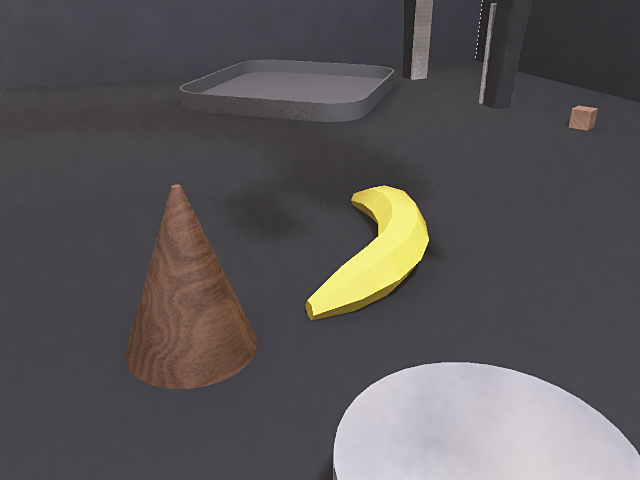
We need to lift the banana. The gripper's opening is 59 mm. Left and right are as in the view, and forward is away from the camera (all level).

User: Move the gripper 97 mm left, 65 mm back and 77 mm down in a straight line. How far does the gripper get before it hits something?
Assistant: All the way
